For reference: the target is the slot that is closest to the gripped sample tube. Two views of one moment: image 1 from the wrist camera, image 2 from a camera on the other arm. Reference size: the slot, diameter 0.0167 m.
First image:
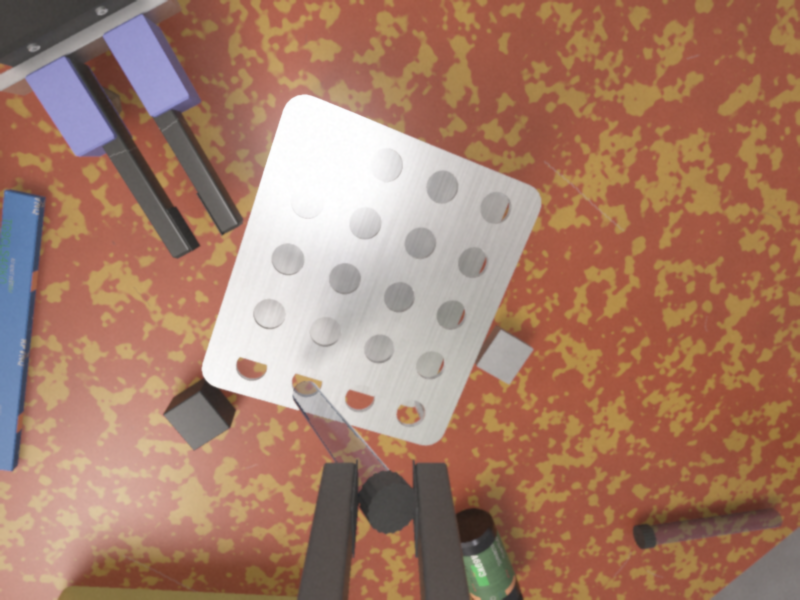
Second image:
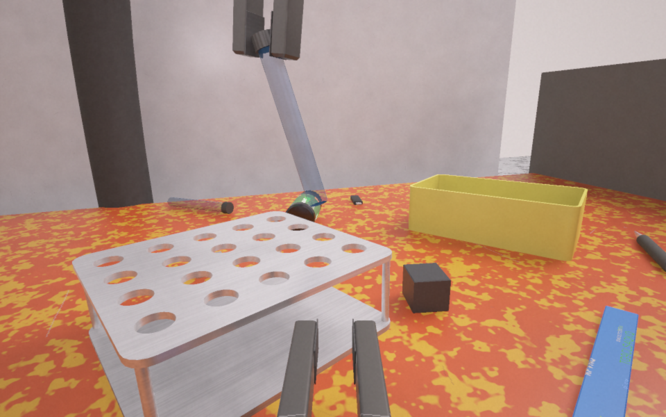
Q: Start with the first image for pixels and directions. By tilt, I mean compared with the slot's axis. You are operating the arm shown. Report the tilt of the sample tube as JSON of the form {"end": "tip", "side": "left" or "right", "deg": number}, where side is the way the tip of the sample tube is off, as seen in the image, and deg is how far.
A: {"end": "tip", "side": "left", "deg": 15}
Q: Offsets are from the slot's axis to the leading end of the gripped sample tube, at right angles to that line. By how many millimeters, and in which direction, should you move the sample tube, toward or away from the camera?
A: 5.7 mm away from the camera
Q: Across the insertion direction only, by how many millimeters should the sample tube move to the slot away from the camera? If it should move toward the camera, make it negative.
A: +5.7 mm
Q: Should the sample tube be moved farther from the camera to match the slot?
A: Yes
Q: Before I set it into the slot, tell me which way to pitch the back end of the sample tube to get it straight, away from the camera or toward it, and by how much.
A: Away from the camera by 6°
